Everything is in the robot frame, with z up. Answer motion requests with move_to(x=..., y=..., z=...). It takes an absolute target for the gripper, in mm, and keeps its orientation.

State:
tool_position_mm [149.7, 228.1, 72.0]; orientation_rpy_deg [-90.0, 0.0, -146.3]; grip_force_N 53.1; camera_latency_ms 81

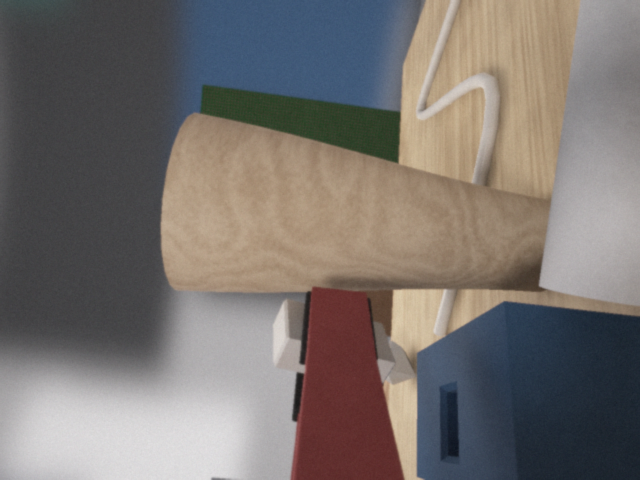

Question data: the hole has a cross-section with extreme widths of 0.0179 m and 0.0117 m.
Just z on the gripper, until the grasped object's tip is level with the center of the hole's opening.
move_to(x=149.7, y=228.1, z=52.1)
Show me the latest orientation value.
[-90.0, 0.0, -146.3]
